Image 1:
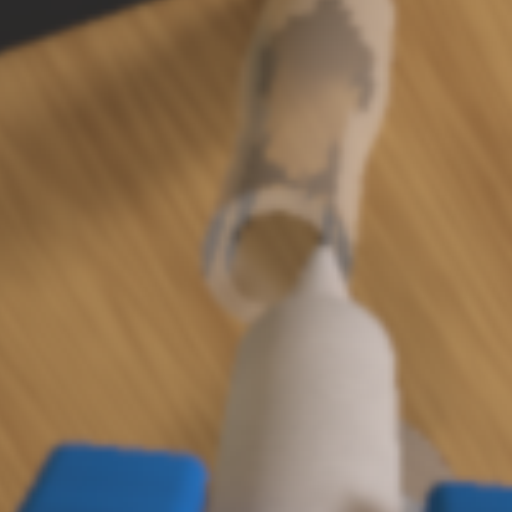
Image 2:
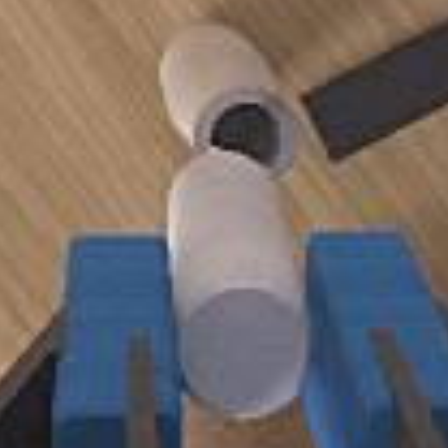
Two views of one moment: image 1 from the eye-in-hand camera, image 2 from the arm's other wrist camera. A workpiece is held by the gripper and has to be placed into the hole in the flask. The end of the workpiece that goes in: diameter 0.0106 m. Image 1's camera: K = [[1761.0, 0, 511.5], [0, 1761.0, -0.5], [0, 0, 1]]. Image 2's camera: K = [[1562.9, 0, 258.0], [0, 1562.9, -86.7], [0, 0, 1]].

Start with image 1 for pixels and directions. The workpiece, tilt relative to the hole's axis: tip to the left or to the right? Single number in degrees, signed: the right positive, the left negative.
-1

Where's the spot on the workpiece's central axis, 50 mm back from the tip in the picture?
(308, 455)

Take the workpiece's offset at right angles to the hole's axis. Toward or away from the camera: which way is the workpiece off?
Toward the camera

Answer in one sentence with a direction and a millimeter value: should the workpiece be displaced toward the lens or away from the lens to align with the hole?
It should be displaced 2.0 mm away from the lens.

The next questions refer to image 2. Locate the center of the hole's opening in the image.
(246, 139)

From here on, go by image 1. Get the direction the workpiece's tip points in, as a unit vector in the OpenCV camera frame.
[-0.08, -0.19, 0.98]

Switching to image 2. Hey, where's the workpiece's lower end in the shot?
(215, 152)

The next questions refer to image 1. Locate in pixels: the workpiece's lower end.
(322, 255)

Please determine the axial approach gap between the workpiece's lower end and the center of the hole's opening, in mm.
1.5 mm

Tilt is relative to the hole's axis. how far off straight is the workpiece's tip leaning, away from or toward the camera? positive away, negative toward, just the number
+4°

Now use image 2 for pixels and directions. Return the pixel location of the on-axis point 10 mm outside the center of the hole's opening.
(251, 149)

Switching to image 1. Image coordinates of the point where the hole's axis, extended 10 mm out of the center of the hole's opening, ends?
(268, 296)

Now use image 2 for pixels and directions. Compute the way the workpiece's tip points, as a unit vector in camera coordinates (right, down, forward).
[-0.06, -0.07, 1.00]

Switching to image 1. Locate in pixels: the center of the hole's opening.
(276, 259)

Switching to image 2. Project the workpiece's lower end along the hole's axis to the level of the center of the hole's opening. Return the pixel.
(215, 150)

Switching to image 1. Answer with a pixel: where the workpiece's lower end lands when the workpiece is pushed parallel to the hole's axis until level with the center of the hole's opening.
(323, 250)

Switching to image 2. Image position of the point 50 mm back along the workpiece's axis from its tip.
(228, 242)

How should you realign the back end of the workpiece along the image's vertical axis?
Tilt it up

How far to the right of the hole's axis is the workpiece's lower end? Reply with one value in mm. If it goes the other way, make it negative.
-4.9

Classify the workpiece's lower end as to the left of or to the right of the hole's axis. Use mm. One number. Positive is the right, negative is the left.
-4.9
